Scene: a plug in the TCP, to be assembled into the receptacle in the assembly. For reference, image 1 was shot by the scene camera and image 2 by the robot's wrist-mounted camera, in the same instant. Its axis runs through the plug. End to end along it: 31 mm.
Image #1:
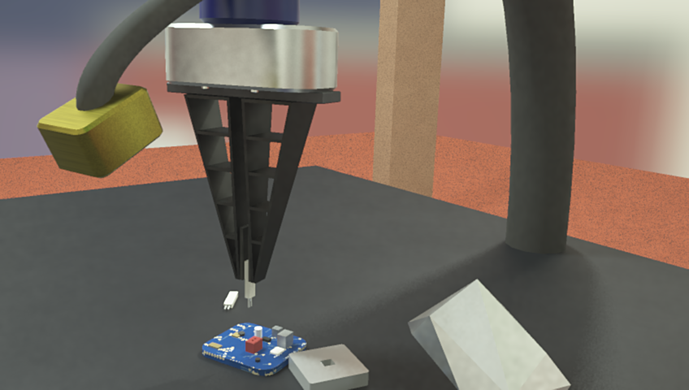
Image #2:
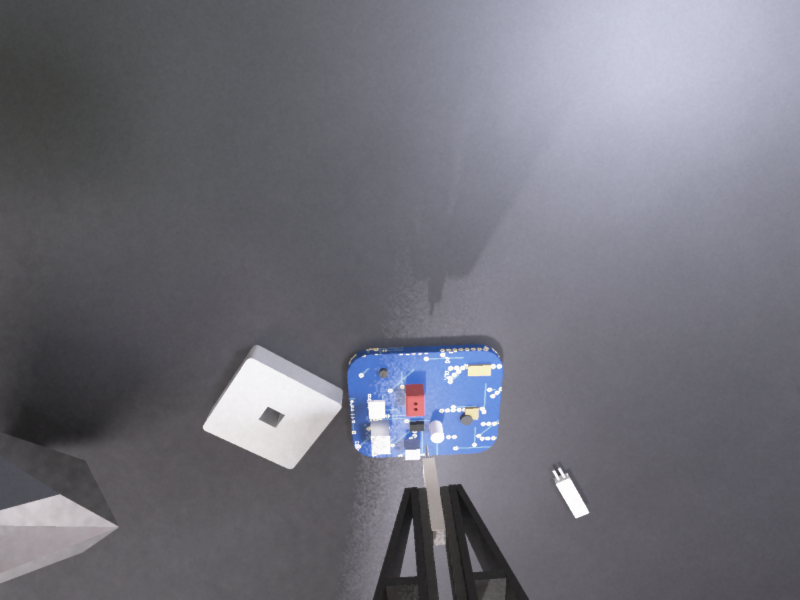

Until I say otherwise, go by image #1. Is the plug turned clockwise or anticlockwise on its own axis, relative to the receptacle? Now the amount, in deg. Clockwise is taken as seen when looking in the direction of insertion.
Can't tell exactly from this view: probably between 19.0° clockwise and 9.0° anticlockwise. I'd look again from closer, or from another side.
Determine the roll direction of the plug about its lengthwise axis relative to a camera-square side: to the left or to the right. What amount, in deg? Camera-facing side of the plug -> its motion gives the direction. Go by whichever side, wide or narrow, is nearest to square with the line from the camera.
Can't tell exactly from this view: somewhere between 104.0° left and 23.0° left. I'd look again from closer, or from another side.
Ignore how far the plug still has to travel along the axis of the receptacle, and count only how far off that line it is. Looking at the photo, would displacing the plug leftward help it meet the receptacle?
No
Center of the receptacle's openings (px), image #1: (254, 339)
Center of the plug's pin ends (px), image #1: (250, 306)
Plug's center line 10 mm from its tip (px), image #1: (250, 291)
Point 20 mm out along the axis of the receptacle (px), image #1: (254, 310)
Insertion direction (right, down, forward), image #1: [-0.03, 0.97, 0.22]
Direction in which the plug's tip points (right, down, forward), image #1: [-0.03, 0.98, 0.21]
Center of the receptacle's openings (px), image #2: (415, 406)
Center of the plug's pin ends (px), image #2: (426, 449)
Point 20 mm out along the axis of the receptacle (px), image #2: (419, 447)
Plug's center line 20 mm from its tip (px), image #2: (433, 503)
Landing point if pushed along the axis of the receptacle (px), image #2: (420, 402)
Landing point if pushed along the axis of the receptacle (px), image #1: (250, 339)
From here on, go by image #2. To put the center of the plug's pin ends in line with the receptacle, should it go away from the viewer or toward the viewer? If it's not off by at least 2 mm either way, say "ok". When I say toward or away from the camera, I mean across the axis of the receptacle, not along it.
ok
